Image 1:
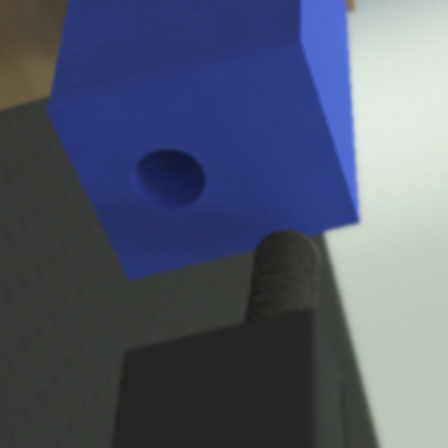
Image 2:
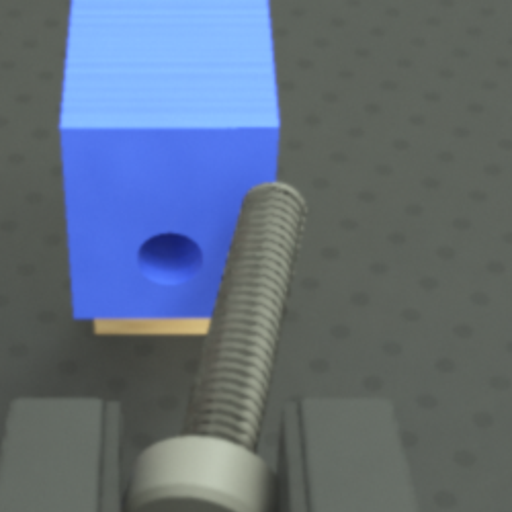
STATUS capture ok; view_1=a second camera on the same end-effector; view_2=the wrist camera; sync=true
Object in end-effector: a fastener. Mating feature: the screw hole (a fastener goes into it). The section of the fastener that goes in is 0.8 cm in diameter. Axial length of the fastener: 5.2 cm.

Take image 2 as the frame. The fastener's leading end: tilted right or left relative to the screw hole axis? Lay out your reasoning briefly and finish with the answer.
Leading end at (274, 207)
30 mm back along its center line: (233, 380)
If it were straight, that would be at (288, 384)
The difference has a component of 55.5 px left
At about 9.61 px/mm, that's 55.5 / 9.61 = 5.8 mm
Its rear end leans asin(5.8 / 30) = 11° that way, so its leading end points right
Answer: Right
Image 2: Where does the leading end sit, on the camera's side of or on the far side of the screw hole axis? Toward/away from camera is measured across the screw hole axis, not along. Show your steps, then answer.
Image 2: leading end at (274, 207), screw hole at (169, 259)
Image 1: leading end at (287, 257), screw hole at (169, 179)
Let g be the gap along the axis, d the offset away from image 2's camera, and s the offset to the right in image 2
s ≈ 13.0 mm
In image 2 it looks -6.1 mm out along the axis: 0.63 g + 0.77 d - 0.05 s = -6.1
In image 1 it looks 14.7 mm across the axis (right is positive): -0.89 d + 0.46 s = 14.7
Solving: g = 3.3 mm, d = -9.8 mm
Answer: Camera's side
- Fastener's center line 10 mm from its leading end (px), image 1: (282, 299)
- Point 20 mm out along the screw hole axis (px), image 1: (159, 292)
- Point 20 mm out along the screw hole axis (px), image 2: (169, 369)
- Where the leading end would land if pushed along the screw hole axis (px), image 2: (272, 190)
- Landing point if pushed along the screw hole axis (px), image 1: (287, 239)
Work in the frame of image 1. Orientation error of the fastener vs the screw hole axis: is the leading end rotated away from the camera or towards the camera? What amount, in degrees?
10° away
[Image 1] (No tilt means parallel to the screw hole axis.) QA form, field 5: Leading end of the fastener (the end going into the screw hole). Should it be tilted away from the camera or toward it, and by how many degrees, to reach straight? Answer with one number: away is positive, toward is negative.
-10°
